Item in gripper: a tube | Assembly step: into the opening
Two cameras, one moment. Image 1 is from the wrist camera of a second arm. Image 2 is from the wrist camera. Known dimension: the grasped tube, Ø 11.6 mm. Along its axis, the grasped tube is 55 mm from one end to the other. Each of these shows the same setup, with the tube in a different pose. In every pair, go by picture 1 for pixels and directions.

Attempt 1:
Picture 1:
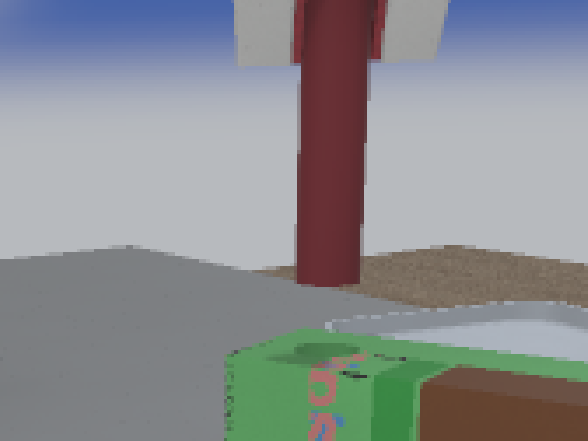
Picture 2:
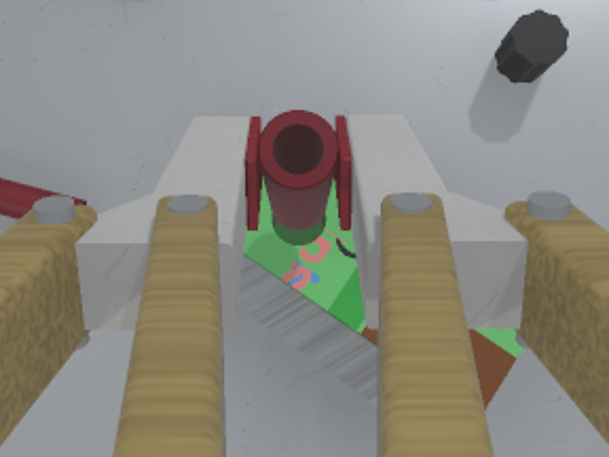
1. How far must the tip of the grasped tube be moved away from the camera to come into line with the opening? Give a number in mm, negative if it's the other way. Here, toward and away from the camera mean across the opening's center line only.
-2.2
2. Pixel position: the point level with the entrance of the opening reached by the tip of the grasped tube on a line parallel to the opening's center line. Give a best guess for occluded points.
(325, 346)

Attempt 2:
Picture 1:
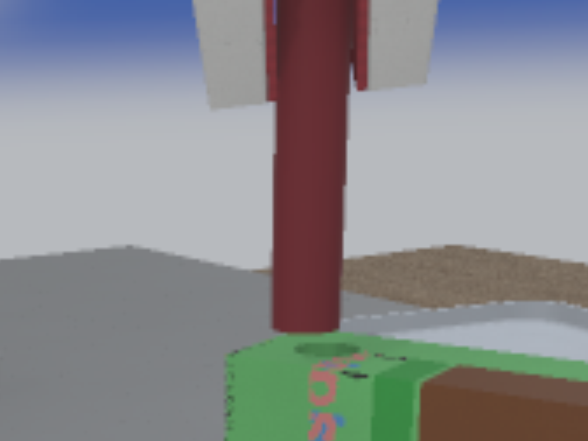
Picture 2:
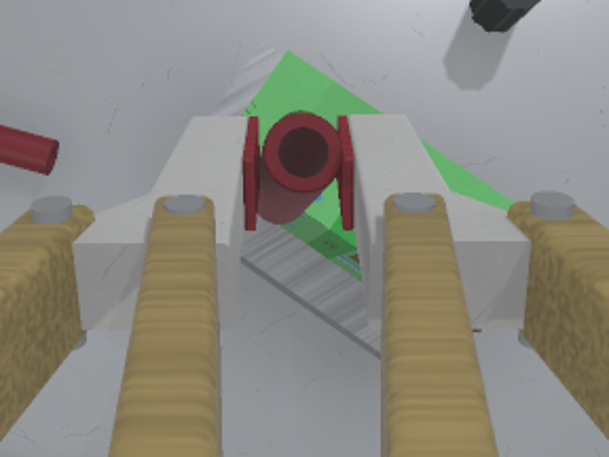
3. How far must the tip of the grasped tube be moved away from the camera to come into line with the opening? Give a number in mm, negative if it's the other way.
13.9
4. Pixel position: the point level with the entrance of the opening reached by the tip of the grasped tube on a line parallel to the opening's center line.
(304, 367)

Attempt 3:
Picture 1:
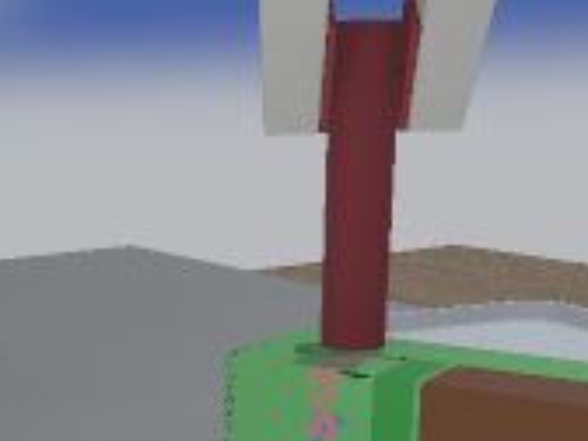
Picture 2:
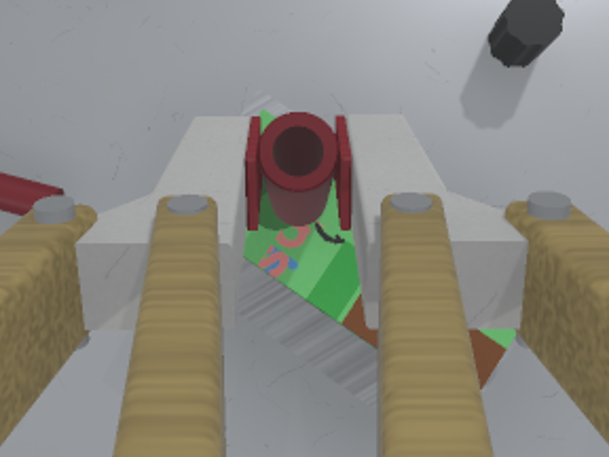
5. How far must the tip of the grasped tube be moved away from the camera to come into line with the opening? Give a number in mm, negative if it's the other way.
-1.1
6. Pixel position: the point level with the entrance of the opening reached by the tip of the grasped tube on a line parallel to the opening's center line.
(352, 348)

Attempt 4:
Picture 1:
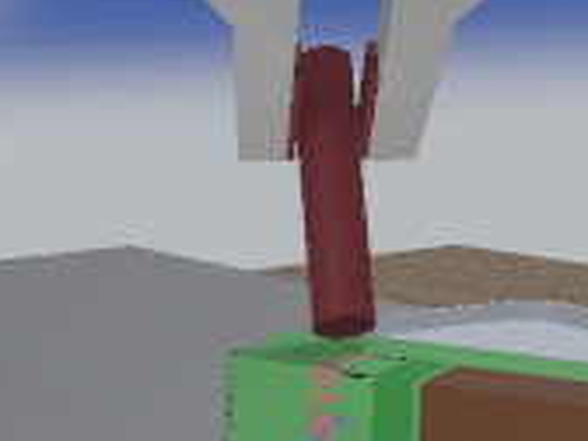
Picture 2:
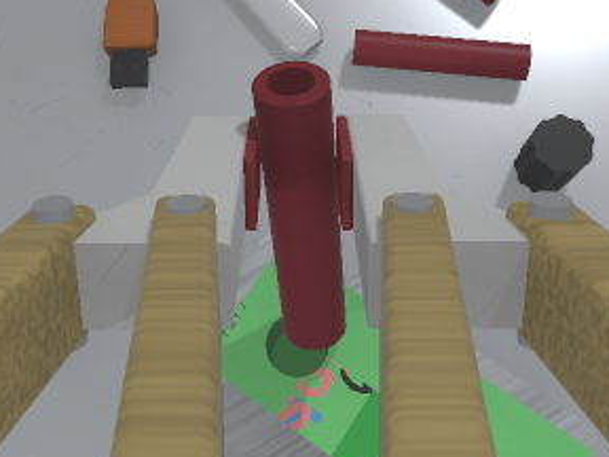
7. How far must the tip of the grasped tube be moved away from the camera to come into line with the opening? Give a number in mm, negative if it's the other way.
-3.6
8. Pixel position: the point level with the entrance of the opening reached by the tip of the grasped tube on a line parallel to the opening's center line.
(343, 345)

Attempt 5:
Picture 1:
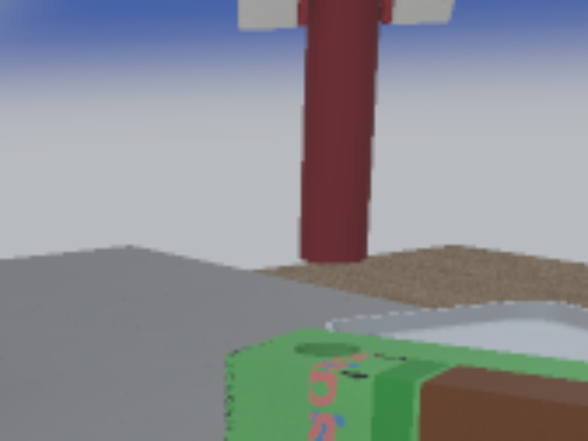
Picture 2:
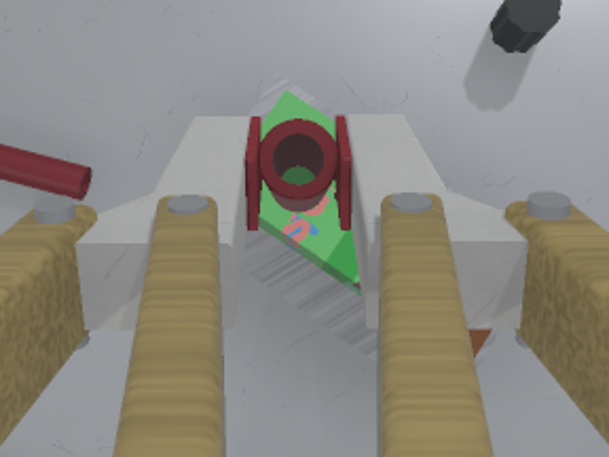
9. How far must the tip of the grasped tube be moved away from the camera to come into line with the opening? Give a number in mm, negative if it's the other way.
4.5
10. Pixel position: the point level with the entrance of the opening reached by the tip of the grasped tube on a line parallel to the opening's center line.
(329, 355)

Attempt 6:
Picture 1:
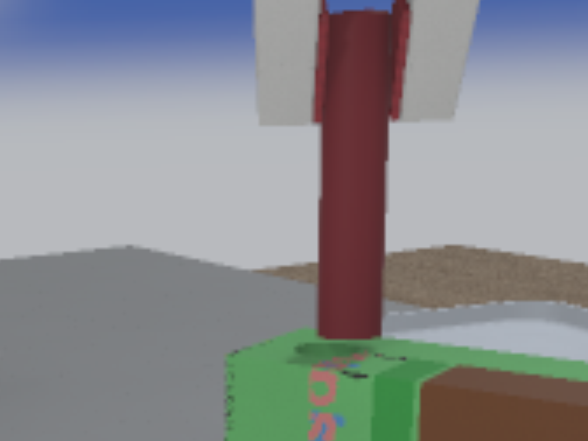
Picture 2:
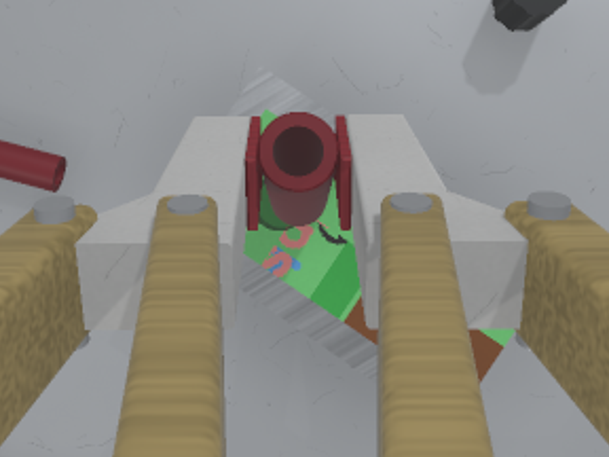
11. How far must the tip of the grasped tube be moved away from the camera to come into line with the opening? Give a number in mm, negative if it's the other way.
-1.3
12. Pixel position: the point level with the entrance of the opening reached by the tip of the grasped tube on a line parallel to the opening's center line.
(348, 348)
